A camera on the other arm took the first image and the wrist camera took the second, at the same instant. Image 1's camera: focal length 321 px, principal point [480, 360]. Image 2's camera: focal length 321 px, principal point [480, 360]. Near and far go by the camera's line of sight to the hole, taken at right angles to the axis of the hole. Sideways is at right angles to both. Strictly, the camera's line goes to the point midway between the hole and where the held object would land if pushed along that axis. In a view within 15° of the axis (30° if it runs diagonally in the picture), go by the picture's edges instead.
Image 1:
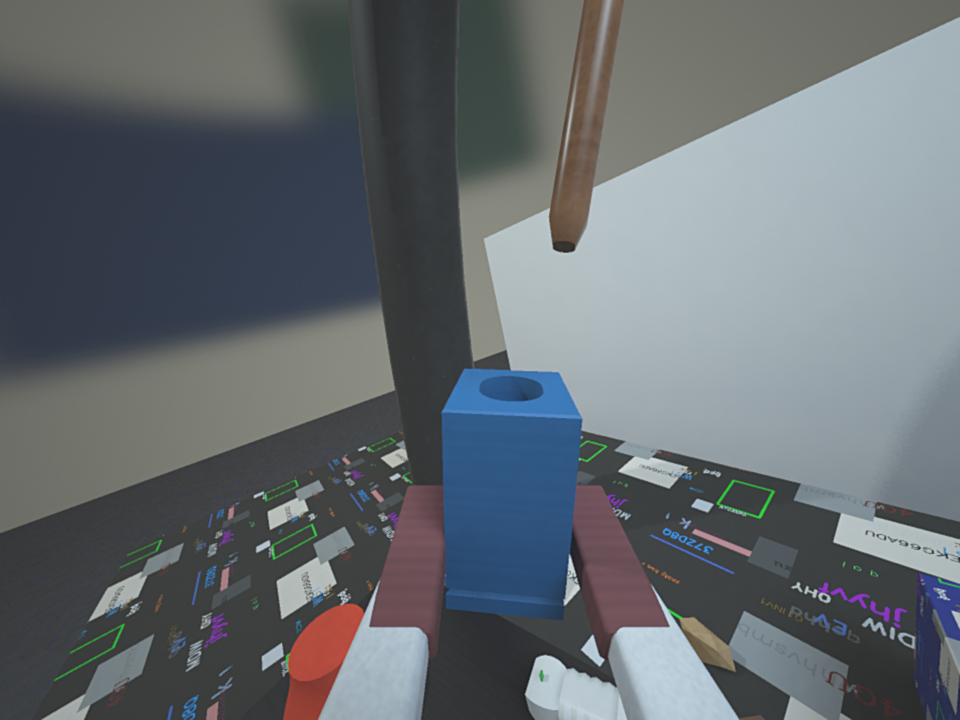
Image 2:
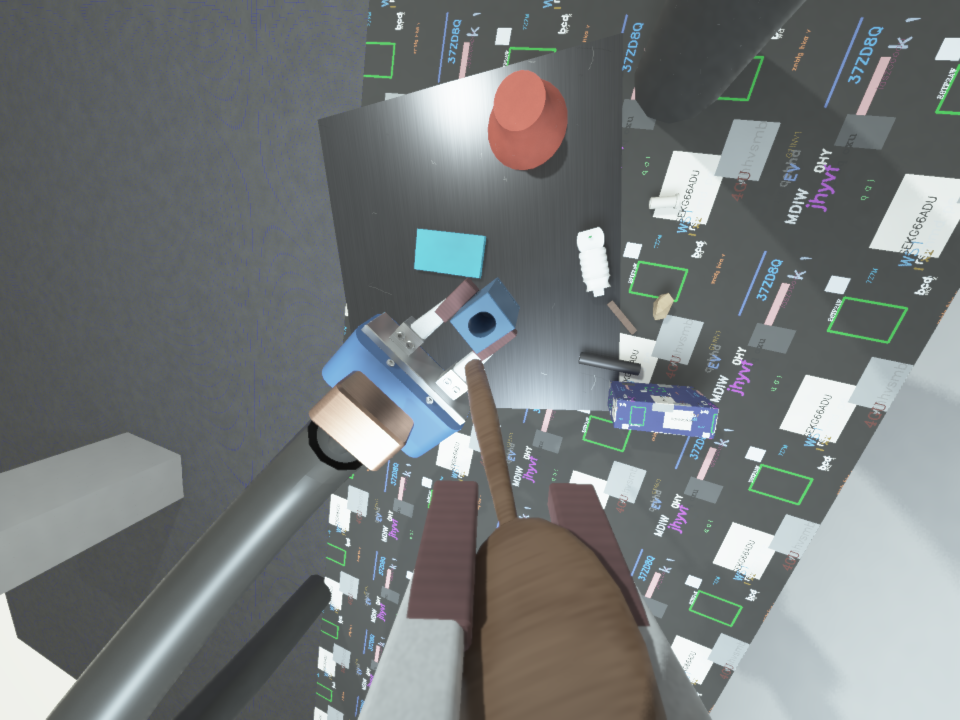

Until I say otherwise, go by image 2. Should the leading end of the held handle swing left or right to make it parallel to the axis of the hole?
Right
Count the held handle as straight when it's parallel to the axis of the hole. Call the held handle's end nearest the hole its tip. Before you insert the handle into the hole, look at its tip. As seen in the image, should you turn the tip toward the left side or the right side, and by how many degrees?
The right side, 13 degrees
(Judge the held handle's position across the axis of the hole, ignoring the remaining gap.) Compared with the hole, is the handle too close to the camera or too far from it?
Too far
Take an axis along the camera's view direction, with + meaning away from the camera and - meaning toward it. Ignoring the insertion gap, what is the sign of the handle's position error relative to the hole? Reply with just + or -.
+
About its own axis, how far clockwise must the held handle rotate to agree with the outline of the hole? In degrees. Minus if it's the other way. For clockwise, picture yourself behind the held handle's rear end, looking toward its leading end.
-11
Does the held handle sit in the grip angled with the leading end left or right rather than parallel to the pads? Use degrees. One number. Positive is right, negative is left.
-8
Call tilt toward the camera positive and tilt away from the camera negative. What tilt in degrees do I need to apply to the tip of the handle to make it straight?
+9°
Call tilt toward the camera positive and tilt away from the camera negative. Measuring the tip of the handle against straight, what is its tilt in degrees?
-9°
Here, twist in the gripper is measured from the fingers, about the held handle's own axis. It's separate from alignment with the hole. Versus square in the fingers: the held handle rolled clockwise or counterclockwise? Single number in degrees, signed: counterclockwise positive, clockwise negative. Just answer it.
27
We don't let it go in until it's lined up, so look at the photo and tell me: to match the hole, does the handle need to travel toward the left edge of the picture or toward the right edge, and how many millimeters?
Toward the left edge, 4 mm
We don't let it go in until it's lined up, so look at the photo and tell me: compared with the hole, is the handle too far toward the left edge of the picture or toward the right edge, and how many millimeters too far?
Toward the right edge, 4 mm
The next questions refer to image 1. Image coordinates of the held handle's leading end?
[563, 247]
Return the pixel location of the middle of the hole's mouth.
[511, 387]
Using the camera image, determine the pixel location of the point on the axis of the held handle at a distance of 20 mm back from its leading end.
[584, 119]
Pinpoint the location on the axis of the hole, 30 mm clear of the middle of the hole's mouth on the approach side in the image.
[516, 221]
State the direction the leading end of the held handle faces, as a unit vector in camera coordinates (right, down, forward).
[-0.16, 0.99, 0.01]
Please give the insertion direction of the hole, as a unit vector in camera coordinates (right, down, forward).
[-0.01, 0.97, 0.25]
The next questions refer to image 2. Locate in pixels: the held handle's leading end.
[472, 363]
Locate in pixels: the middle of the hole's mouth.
[481, 324]
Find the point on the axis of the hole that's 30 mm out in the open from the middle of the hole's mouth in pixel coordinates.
[470, 347]
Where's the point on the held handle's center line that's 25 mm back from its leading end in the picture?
[478, 388]
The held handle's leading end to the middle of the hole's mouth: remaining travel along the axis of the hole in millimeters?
25 mm
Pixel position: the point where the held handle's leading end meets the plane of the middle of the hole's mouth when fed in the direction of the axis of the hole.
[482, 342]
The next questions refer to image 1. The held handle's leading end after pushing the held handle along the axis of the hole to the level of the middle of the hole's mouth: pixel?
[553, 399]
